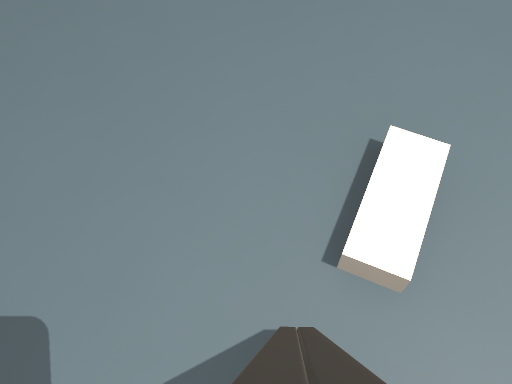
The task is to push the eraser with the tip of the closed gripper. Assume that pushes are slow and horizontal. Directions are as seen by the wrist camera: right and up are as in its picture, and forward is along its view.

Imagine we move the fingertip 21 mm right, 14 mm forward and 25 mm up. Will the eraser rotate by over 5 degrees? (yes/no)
no
